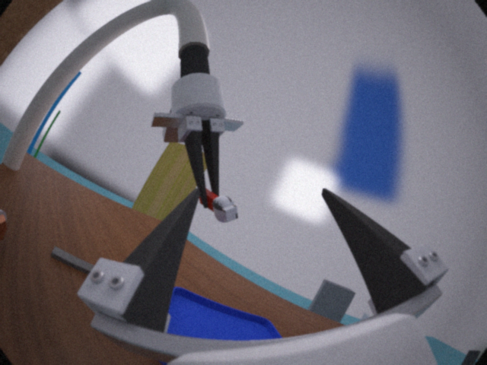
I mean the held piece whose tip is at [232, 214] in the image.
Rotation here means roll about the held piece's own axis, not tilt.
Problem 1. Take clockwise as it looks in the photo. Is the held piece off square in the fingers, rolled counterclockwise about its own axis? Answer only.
Yes
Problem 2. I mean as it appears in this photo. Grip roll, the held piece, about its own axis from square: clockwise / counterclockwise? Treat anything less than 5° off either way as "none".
Counterclockwise
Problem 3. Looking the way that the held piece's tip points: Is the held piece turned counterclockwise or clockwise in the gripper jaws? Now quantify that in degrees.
10° clockwise
